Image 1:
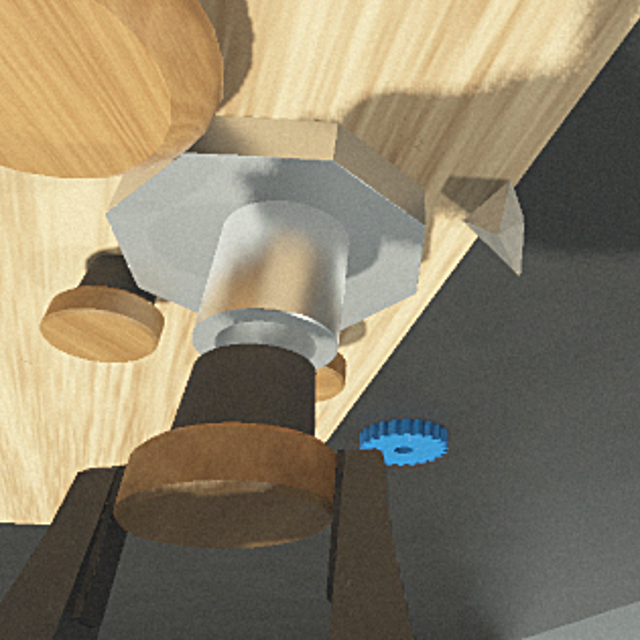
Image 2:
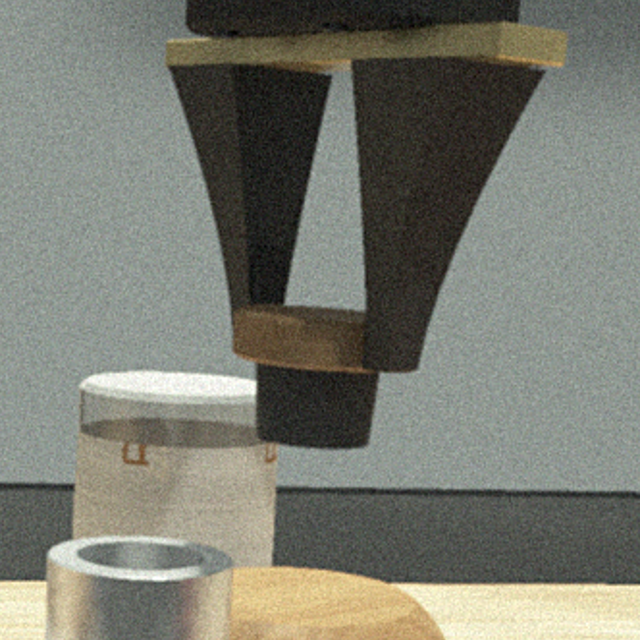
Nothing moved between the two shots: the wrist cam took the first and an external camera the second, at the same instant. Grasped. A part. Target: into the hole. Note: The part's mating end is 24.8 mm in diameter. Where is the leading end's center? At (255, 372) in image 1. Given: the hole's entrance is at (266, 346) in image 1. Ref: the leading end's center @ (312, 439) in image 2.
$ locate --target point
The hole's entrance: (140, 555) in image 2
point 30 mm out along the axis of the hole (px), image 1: (241, 471)
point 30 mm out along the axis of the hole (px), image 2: (147, 403)

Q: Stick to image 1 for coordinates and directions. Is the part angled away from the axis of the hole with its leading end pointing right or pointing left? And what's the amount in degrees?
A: left, 1.0°

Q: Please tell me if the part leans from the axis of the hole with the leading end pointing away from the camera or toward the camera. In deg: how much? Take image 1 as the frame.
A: away, 0.5°
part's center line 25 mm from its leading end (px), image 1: (229, 518)

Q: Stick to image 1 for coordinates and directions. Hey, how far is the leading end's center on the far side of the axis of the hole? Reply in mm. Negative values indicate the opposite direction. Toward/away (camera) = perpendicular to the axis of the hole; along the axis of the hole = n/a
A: -35

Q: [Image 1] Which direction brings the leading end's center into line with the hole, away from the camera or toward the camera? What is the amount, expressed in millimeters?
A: away, 35 mm
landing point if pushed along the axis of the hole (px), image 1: (276, 271)
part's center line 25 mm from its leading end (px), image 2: (321, 315)
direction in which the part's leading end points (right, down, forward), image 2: [-0.06, 0.99, 0.13]
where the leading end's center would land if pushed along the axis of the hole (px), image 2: (305, 551)

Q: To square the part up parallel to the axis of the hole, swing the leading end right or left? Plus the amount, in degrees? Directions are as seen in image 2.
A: right, 0.8°

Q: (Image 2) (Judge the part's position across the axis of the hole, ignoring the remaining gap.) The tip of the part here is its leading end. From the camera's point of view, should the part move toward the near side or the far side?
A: Toward the near side.

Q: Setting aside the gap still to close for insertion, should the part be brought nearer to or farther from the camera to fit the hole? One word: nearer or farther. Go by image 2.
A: nearer
